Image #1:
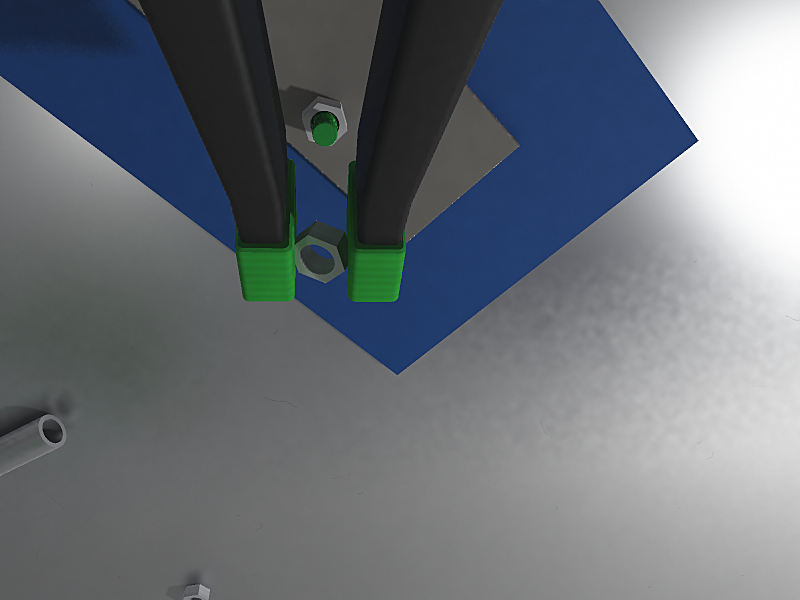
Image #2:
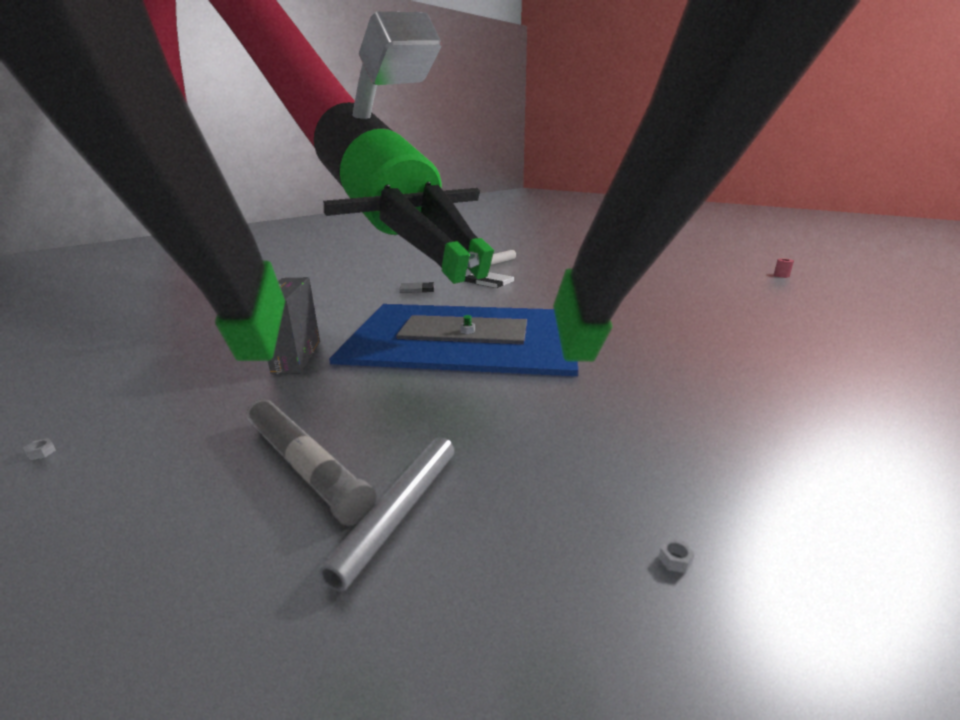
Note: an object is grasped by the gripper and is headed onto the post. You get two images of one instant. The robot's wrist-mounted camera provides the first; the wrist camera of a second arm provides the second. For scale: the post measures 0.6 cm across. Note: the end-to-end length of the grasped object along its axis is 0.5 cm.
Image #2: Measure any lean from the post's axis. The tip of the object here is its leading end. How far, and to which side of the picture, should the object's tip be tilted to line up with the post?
12° to the left
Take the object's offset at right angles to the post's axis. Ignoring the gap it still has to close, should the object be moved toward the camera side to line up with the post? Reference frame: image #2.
No
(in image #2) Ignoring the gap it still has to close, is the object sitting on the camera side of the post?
Yes
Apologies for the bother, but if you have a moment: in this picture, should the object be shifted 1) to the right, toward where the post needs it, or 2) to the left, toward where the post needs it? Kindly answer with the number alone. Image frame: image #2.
2
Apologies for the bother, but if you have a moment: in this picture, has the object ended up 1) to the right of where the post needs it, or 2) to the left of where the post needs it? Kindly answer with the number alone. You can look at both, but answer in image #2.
1
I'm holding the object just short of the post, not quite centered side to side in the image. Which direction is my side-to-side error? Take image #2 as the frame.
Rightward.
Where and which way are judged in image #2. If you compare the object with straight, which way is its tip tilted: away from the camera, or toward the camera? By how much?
Away from the camera, 18 degrees
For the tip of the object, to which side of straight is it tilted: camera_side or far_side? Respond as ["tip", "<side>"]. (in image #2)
["tip", "far_side"]
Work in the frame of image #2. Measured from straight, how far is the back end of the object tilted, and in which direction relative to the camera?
18°, toward the camera
